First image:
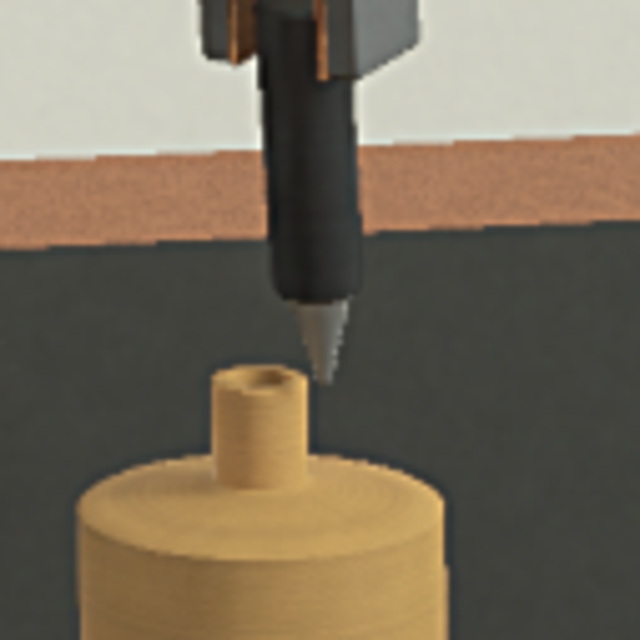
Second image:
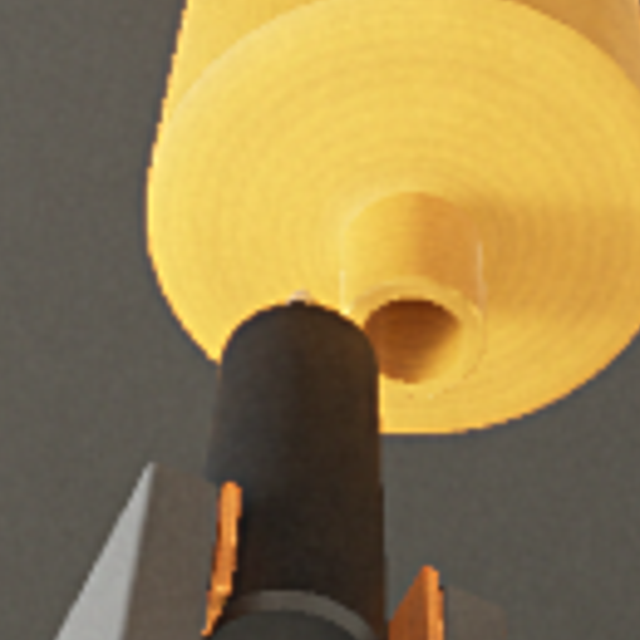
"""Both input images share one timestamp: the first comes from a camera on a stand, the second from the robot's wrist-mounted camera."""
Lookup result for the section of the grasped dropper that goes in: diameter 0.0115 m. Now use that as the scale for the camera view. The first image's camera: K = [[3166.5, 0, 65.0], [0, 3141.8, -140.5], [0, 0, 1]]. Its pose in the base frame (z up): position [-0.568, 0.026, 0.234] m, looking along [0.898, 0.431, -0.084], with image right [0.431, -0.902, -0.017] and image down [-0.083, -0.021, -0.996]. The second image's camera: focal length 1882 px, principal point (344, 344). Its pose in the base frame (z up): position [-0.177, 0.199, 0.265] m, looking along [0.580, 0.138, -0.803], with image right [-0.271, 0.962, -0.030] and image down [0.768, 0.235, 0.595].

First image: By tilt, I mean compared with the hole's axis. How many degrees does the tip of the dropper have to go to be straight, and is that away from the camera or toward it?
10.0°, toward the camera
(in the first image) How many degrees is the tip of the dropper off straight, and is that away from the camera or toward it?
10.0°, away from the camera
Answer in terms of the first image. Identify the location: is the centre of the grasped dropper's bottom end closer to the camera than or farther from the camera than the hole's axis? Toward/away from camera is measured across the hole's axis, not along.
Closer
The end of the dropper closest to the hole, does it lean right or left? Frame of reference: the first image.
It leans right.
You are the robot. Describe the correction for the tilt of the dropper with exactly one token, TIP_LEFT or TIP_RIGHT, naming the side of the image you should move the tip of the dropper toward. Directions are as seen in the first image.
TIP_LEFT
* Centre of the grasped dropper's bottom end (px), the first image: (324, 379)
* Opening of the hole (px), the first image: (259, 377)
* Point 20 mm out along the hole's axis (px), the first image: (257, 267)
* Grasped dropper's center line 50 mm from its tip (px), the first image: (307, 111)
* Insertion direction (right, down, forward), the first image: [0.02, 1.00, 0.08]
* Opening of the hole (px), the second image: (411, 341)
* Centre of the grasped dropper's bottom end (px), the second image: (301, 298)
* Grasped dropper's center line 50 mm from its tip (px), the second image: (290, 543)
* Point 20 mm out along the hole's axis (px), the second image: (411, 455)
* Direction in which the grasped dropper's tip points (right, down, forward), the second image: [0.00, -0.44, 0.90]
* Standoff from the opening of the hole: 1.7 mm
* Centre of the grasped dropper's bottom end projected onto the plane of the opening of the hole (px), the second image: (302, 289)
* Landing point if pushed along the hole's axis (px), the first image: (324, 389)
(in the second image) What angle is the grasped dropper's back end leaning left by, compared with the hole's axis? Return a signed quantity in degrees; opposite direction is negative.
-1.4
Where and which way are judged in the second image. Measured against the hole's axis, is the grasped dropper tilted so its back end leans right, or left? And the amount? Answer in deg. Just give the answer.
Right, 1.4 degrees
